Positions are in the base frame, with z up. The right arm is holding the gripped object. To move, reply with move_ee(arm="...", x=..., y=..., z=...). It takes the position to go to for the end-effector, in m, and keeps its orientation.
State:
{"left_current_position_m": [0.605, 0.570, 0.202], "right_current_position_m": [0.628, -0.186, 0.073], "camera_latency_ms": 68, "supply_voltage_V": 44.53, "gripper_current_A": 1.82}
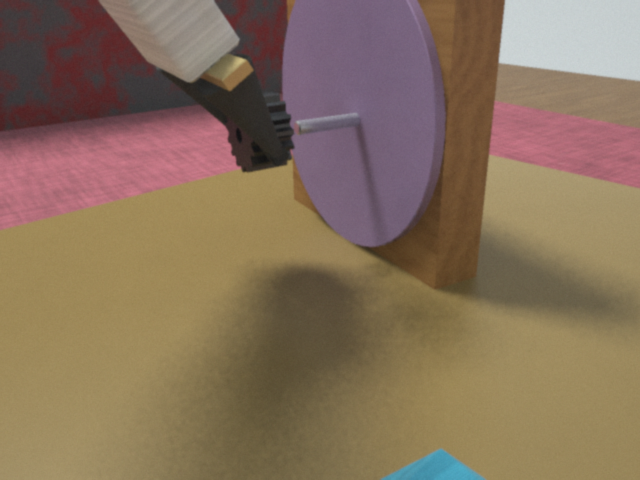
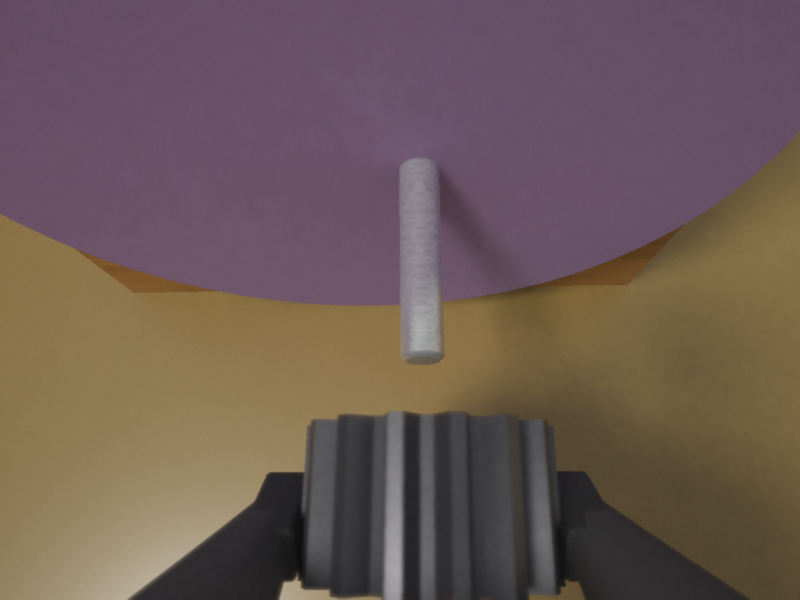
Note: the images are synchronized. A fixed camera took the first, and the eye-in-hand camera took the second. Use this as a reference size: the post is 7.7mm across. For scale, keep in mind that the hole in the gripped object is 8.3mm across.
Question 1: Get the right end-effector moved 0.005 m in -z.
move_ee(arm="right", x=0.628, y=-0.186, z=0.068)
